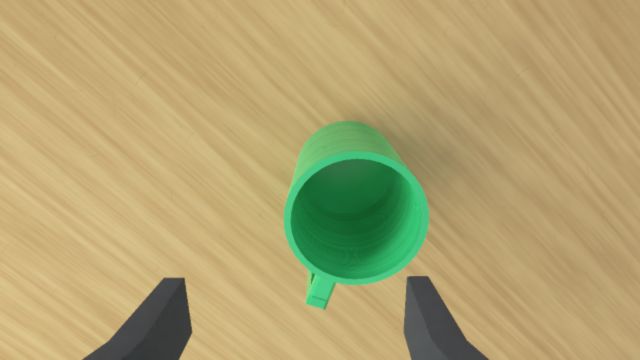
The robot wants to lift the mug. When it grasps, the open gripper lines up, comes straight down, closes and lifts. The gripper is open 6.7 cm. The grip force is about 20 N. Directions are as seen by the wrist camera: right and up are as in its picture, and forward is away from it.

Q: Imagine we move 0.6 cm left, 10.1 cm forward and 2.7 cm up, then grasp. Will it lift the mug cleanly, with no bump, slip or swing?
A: Yes

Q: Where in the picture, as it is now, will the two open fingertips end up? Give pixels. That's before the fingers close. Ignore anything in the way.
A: (238, 201) and (354, 199)

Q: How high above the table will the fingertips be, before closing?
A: 5.7 cm
